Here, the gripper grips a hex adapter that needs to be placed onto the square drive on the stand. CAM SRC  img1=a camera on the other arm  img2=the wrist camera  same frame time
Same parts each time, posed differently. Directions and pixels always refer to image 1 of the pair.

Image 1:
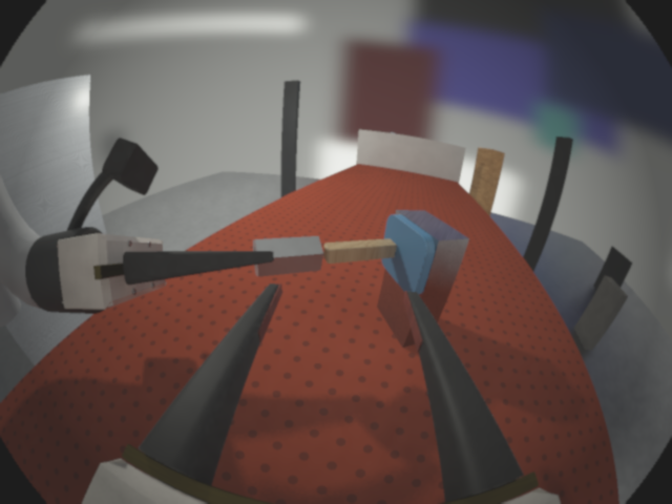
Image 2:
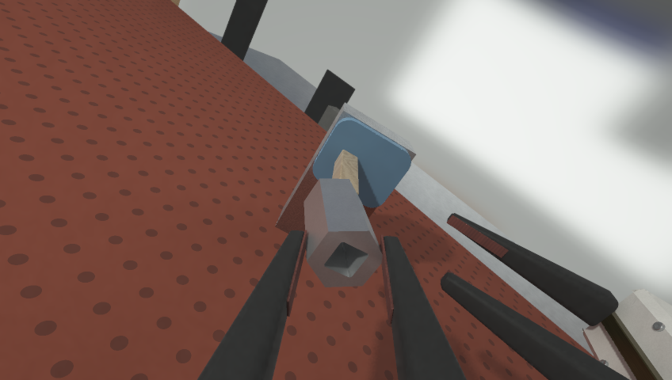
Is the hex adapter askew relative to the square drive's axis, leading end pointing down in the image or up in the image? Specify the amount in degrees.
0.0°
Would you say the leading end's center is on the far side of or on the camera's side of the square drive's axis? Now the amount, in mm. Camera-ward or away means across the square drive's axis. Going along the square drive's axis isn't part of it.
5.4 mm to the far side
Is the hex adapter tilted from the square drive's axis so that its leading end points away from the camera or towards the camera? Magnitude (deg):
9.8° away
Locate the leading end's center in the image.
(316, 253)

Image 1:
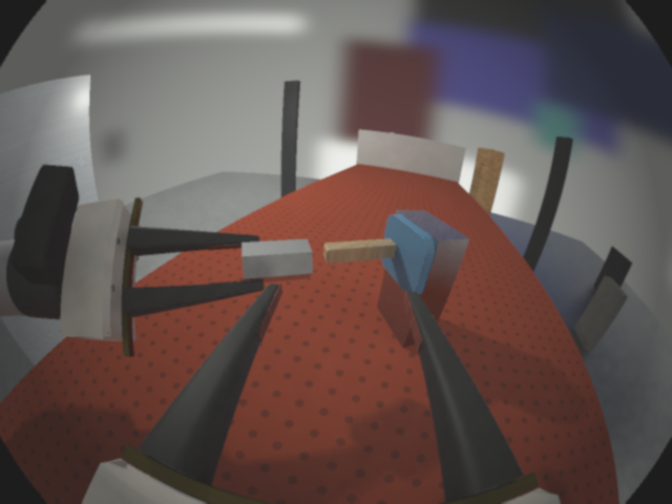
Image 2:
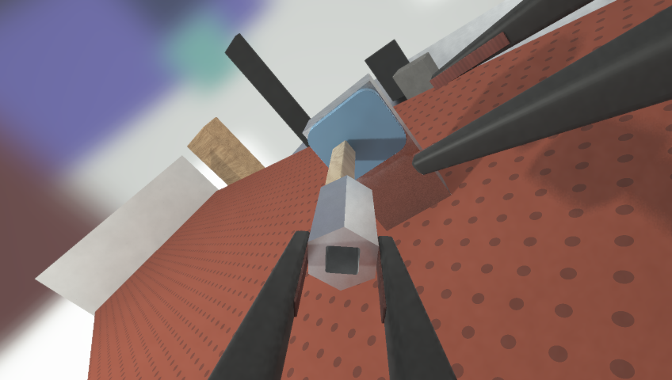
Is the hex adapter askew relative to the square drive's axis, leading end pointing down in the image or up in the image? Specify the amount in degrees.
0.6° down
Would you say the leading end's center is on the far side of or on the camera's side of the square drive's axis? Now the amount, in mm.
3.4 mm to the camera's side
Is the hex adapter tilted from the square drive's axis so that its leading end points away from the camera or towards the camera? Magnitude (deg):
4.1° away
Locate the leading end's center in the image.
(308, 259)

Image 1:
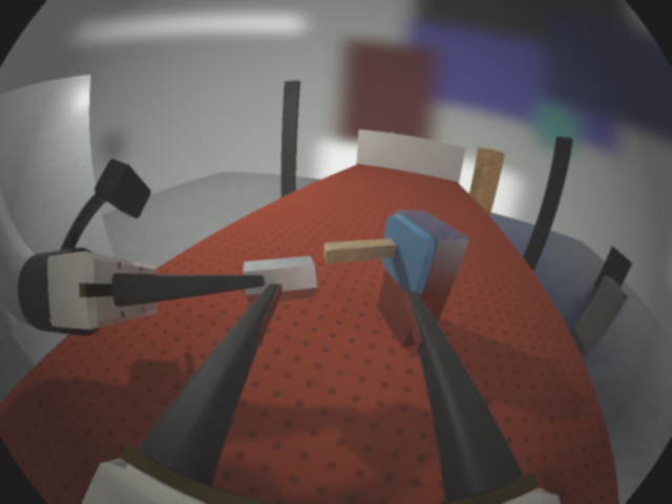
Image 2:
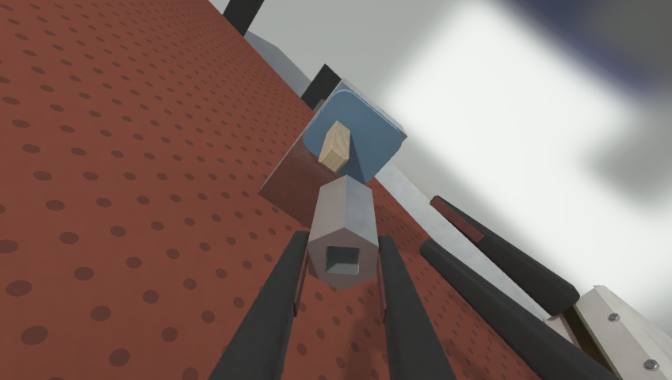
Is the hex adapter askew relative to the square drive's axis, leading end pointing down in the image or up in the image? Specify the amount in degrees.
0.5° up
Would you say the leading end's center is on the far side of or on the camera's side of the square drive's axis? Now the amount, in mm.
8.8 mm to the camera's side
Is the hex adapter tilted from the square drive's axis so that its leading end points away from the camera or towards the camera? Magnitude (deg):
0.3° away
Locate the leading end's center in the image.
(312, 276)

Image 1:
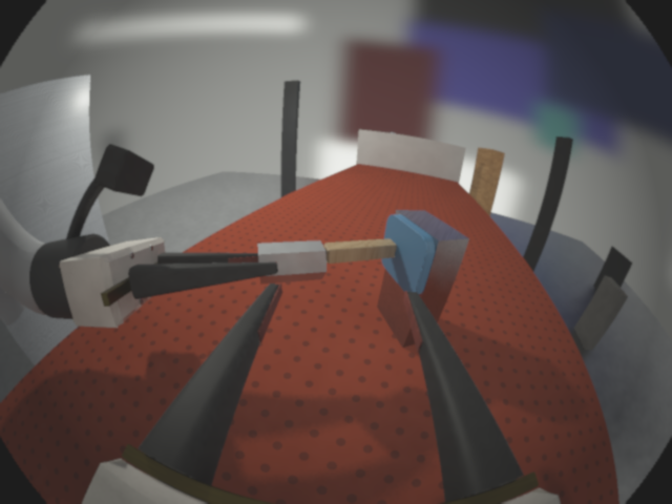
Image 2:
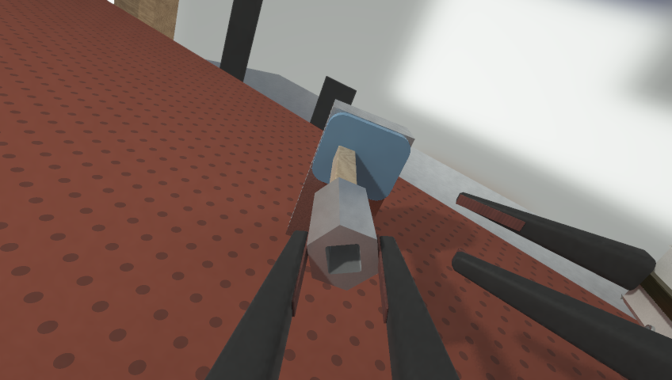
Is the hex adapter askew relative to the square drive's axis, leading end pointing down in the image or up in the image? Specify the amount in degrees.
1.2° down
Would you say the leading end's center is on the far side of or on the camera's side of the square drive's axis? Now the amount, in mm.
1.1 mm to the far side
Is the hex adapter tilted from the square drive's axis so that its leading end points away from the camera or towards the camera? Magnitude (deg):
2.7° away
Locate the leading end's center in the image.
(321, 260)

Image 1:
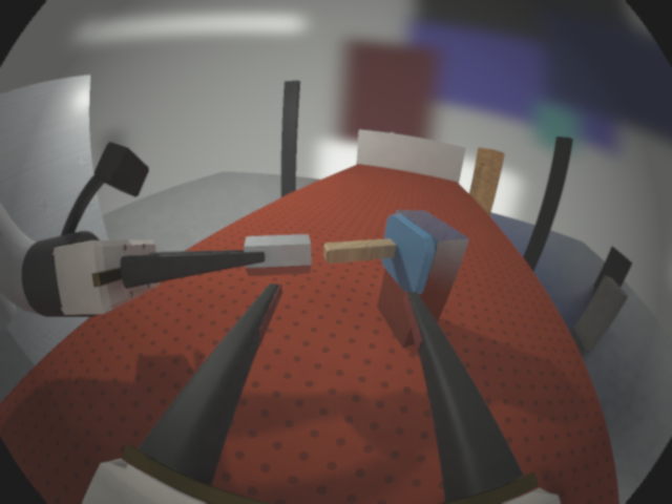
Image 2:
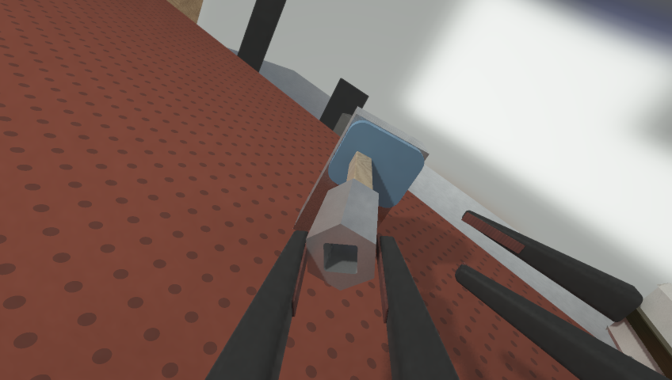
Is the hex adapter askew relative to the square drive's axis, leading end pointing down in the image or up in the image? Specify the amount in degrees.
2.1° down
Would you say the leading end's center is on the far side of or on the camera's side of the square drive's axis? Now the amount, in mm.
2.4 mm to the far side
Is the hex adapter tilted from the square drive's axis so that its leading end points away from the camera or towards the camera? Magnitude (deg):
3.3° towards
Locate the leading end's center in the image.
(309, 253)

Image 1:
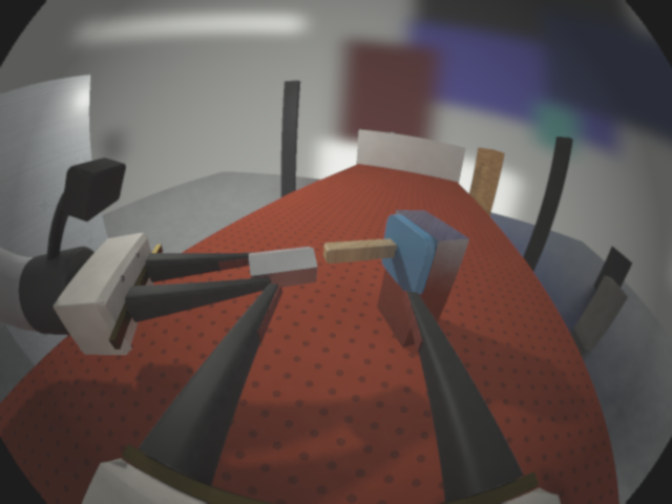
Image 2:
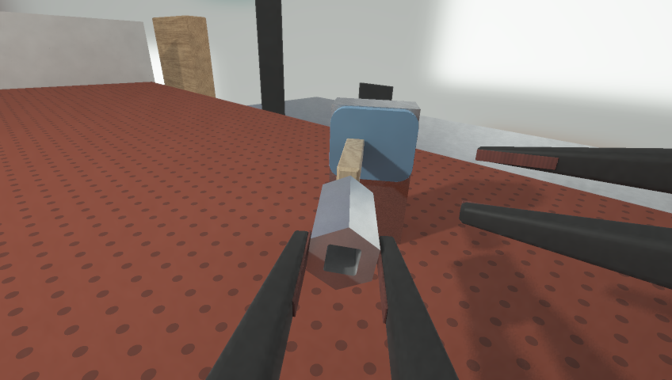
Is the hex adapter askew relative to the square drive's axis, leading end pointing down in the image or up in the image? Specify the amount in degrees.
2.4° up
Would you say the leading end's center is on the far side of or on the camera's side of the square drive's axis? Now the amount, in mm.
4.3 mm to the far side
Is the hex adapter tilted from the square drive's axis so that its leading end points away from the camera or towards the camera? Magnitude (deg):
3.2° away
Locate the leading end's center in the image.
(312, 263)
